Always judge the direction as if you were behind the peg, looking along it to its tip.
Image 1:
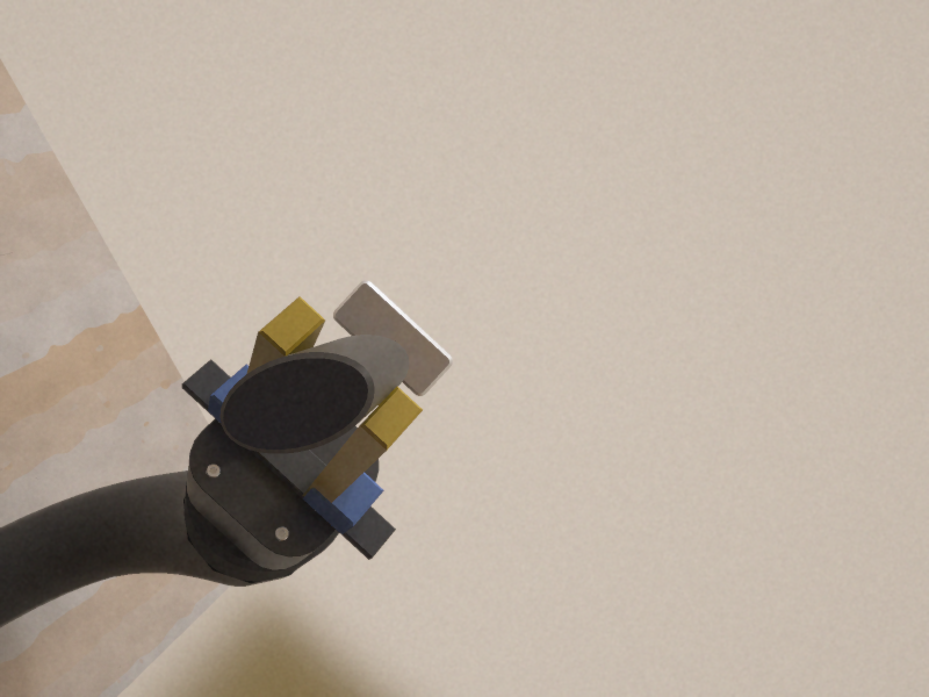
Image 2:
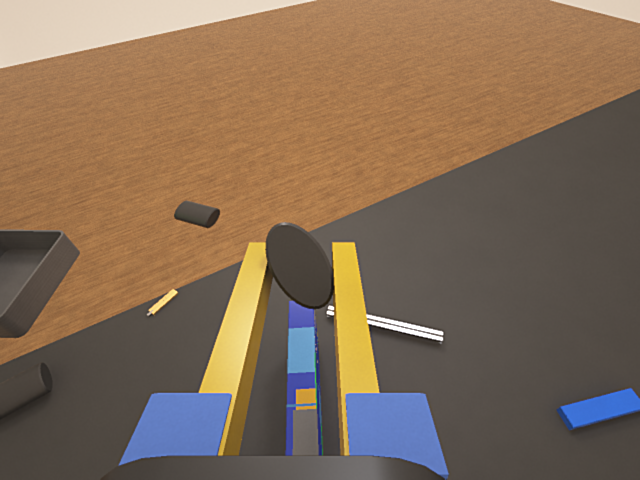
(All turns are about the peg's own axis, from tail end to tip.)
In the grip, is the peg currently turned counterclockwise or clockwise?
counterclockwise
